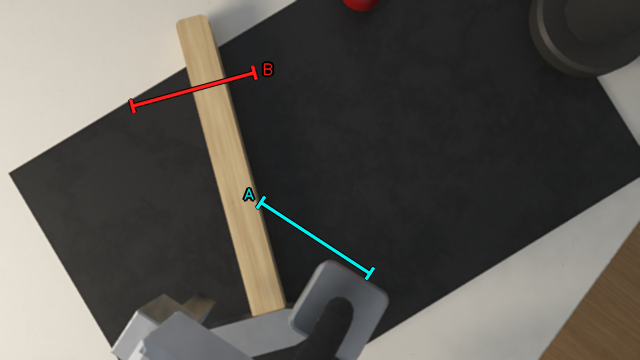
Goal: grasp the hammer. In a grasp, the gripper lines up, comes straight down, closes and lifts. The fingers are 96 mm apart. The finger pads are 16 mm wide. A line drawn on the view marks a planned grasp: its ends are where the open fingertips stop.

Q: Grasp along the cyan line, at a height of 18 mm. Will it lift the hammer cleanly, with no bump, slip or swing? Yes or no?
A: No
